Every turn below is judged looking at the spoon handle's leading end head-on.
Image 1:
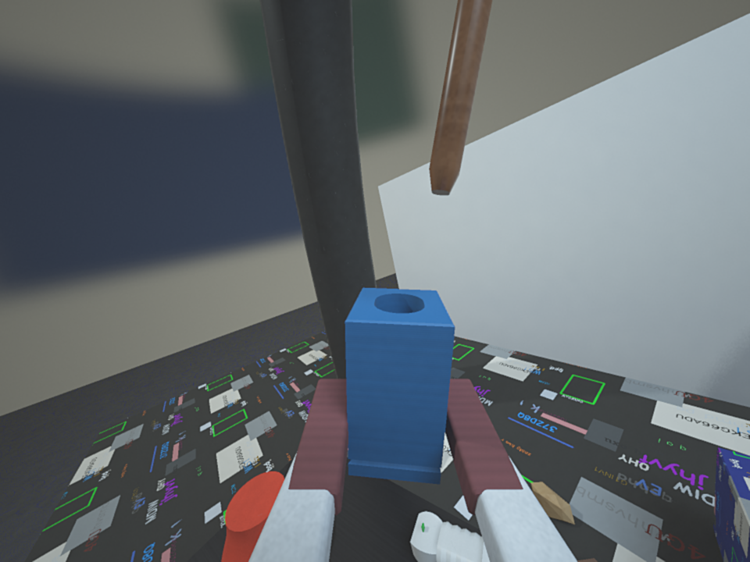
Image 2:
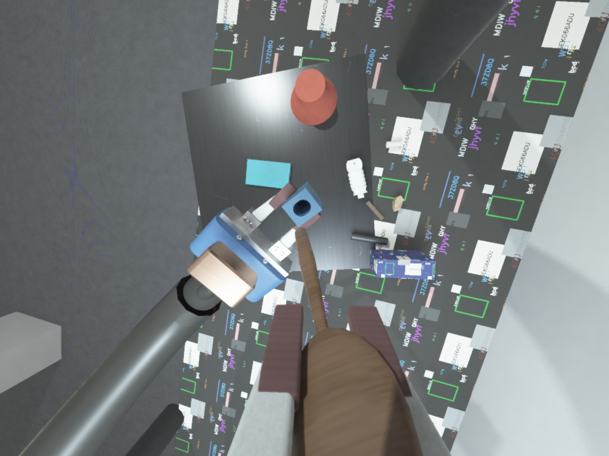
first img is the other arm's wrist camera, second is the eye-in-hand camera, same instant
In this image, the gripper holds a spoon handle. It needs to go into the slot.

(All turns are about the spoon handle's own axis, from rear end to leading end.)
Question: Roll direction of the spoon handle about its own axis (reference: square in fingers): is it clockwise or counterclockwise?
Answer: clockwise
